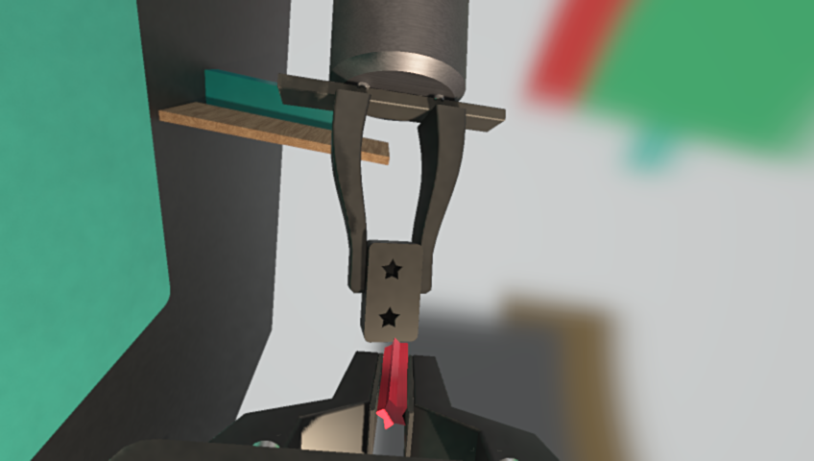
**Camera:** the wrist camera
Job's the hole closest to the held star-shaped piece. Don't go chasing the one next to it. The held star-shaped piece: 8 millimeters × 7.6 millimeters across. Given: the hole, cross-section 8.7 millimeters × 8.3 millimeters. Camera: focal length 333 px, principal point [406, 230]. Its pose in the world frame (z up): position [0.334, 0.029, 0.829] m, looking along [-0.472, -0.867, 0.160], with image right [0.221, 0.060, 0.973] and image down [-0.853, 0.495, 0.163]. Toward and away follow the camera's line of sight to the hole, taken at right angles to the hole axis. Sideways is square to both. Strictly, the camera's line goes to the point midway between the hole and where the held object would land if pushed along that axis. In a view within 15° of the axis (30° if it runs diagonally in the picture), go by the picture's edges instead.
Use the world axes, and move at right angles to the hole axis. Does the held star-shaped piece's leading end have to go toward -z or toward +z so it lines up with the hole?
+z

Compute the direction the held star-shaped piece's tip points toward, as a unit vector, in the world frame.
[-0.35, -0.92, 0.14]

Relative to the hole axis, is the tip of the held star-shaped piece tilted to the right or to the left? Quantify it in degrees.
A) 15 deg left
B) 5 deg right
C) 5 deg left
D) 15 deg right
D

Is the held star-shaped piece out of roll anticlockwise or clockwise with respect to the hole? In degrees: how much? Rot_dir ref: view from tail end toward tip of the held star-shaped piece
Anticlockwise, 16 deg

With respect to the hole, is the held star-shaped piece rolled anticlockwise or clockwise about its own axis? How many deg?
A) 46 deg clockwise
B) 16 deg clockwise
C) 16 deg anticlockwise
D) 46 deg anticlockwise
C

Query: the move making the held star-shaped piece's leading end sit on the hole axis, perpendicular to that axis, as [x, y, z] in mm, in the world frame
[1.9, -1.2, 2.2]

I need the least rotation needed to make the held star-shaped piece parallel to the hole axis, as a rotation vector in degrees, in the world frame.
[12, -6, -7]

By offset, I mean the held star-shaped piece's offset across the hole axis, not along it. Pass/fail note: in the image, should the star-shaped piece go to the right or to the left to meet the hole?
To the right

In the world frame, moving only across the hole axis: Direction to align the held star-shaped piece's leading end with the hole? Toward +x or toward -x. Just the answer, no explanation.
+x

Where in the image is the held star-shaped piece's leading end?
[397, 348]

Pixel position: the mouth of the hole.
[389, 318]

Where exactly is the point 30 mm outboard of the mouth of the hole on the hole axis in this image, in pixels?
[406, 346]

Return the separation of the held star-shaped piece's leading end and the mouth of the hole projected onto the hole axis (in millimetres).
27 mm

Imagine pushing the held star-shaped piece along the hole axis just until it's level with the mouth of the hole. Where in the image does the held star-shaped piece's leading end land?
[383, 322]

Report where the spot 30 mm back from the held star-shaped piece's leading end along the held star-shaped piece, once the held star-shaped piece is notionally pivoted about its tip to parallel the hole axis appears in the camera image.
[422, 396]

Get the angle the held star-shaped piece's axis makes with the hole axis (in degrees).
15 deg
